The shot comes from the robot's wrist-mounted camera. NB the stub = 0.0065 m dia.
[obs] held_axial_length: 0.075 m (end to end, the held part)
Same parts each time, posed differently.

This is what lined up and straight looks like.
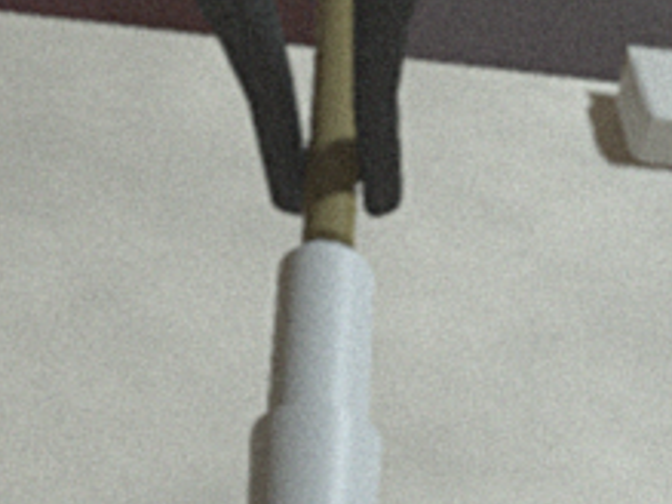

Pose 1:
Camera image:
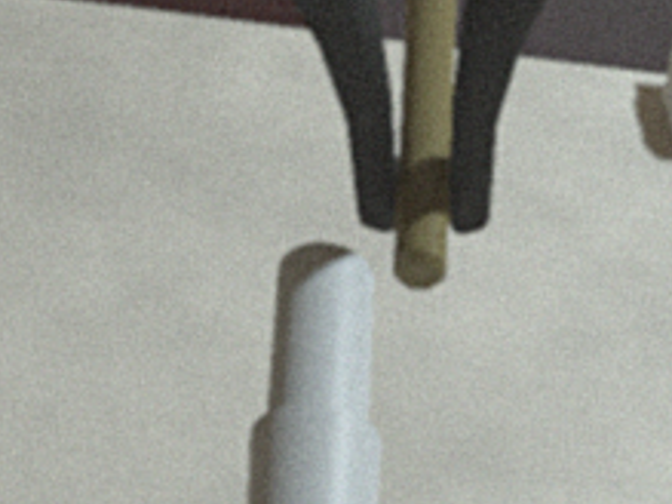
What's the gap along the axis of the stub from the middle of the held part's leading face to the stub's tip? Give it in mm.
0.3 mm

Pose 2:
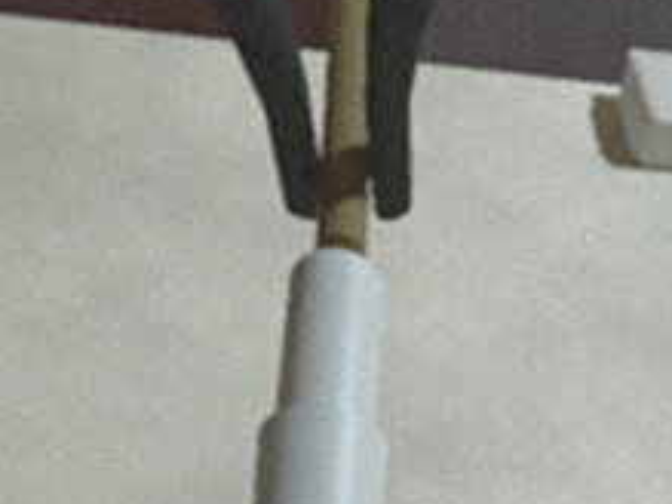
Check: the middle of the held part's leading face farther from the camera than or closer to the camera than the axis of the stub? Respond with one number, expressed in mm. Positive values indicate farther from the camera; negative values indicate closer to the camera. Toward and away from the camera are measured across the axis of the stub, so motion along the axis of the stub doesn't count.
-1.7
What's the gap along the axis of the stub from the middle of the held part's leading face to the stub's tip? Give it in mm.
5.2 mm

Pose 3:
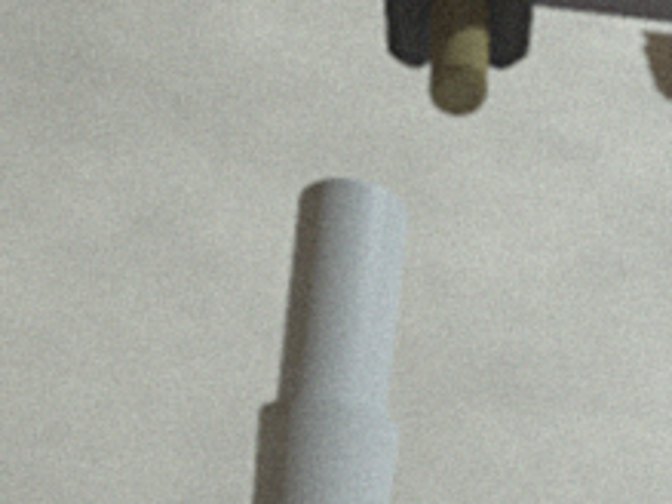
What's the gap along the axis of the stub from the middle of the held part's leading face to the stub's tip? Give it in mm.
15.6 mm

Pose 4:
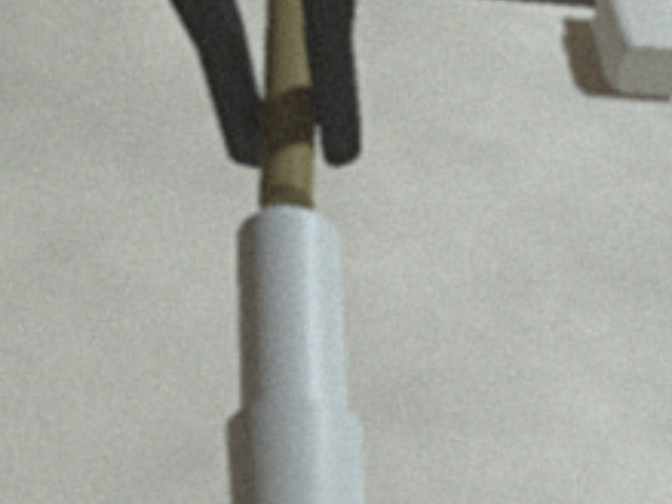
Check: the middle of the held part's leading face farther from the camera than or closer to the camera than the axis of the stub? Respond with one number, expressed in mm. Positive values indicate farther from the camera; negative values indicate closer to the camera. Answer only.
-3.5
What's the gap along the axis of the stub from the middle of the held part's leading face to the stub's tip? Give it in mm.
6.8 mm

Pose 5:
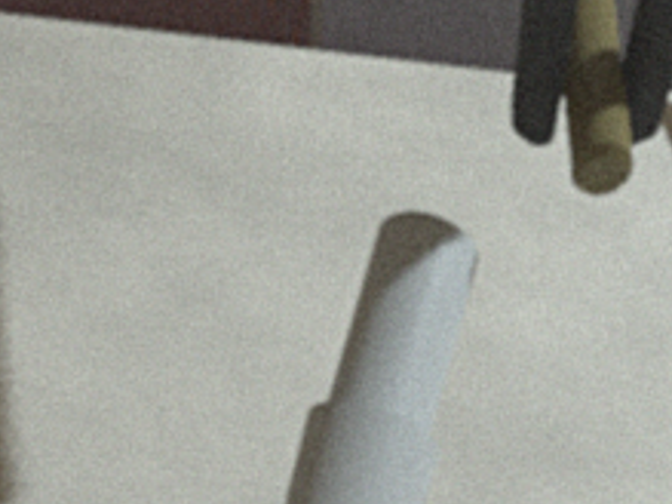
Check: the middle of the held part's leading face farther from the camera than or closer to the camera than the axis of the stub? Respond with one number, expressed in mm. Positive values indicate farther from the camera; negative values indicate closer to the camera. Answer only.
4.2
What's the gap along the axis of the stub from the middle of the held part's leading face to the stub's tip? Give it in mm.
2.0 mm

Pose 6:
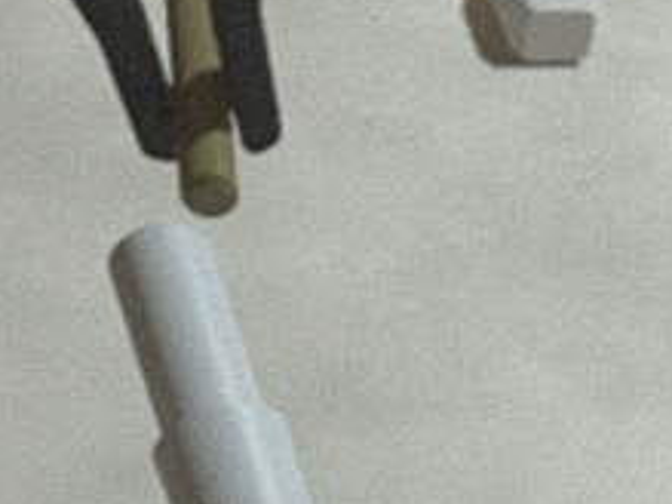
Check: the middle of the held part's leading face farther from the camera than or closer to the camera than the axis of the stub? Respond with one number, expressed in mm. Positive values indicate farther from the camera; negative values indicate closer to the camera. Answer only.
2.7
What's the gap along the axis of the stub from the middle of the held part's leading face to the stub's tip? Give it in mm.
4.9 mm

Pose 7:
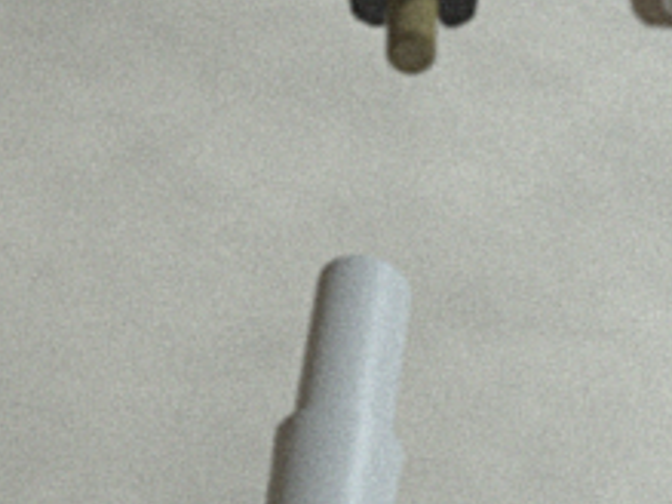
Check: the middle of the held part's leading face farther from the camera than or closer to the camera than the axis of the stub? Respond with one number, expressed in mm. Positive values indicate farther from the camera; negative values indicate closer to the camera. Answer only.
3.5
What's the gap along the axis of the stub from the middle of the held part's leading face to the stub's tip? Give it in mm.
30.5 mm
